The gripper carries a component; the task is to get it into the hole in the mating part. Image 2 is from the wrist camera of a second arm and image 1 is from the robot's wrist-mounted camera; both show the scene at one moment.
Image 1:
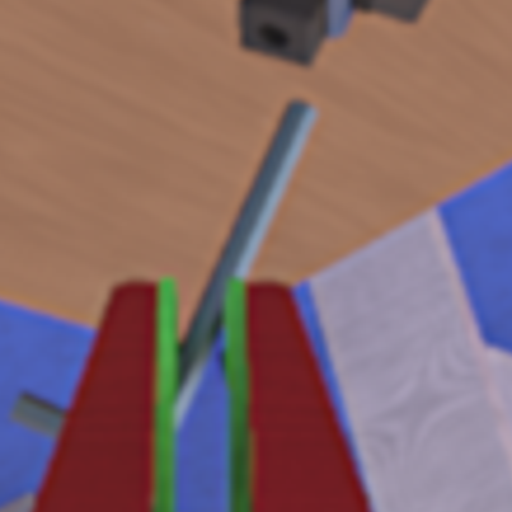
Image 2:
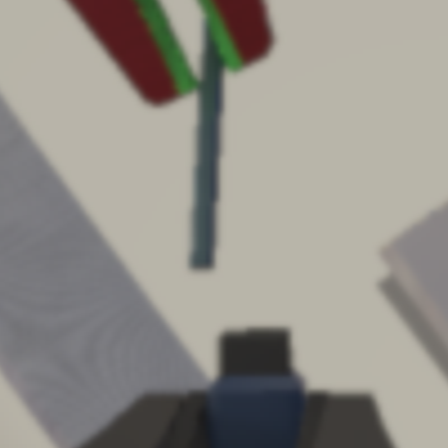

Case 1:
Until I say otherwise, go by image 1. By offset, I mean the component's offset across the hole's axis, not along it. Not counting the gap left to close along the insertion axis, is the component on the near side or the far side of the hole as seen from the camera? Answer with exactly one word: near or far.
near

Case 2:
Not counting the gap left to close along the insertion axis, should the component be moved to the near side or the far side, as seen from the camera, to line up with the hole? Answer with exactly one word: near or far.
far

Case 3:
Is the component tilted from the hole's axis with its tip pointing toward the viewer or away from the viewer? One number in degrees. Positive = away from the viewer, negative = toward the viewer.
-17.0

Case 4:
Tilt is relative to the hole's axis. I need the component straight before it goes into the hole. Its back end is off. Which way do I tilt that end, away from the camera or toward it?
Toward the camera.

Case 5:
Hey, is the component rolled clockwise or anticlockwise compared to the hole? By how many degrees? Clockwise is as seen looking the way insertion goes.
Hard to tell from this view: somewhere between 50.0 degrees clockwise and 8.0 degrees anticlockwise. A closer look or another angle would help.
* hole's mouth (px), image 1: (273, 36)
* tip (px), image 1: (303, 105)
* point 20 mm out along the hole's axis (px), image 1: (193, 192)
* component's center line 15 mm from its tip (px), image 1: (240, 247)
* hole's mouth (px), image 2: (254, 330)
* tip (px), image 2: (201, 269)
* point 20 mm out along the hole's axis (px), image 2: (249, 149)
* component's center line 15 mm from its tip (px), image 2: (208, 140)
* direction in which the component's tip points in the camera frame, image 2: [-0.01, 0.99, -0.15]
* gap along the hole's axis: 6.9 mm
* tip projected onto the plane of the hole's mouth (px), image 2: (204, 332)
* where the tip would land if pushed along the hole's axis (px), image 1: (328, 53)

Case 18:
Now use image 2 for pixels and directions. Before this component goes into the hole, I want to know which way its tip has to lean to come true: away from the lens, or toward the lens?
Away from the lens
